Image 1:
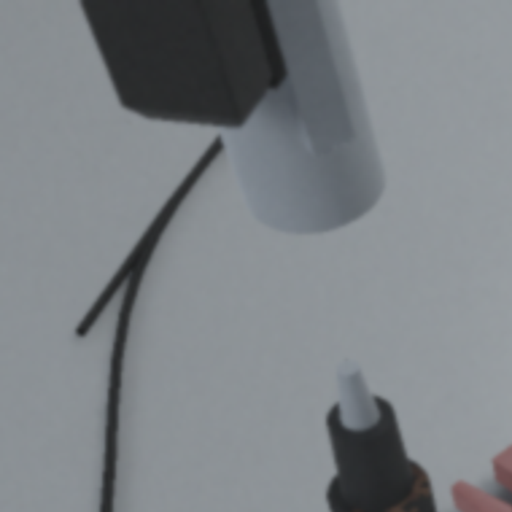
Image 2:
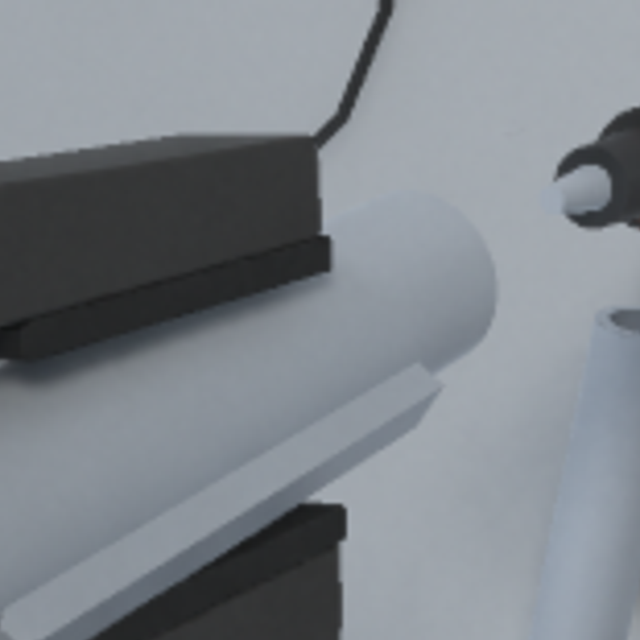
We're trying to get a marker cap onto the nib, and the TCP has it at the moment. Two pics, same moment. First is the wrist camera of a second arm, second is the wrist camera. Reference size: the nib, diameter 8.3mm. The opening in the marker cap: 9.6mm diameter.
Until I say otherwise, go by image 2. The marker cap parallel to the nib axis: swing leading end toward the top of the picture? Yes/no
No
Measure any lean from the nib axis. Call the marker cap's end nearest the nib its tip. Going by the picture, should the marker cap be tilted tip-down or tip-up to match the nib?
tip-down
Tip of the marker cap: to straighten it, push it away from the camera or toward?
Away
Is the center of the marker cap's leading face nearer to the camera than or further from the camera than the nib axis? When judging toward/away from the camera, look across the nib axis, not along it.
Nearer
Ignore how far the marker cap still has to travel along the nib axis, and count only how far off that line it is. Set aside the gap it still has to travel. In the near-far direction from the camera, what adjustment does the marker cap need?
Move it farther from the camera.
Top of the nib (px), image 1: (347, 367)
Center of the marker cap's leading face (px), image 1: (315, 187)
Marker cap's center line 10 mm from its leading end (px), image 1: (287, 95)
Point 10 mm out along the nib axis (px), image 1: (328, 289)
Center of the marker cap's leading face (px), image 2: (419, 277)
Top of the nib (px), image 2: (551, 200)
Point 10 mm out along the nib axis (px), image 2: (487, 221)
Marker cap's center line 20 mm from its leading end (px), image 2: (240, 371)
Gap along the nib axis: 23 mm
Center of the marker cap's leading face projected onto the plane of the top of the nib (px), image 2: (578, 221)
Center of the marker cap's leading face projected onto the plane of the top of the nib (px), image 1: (363, 382)
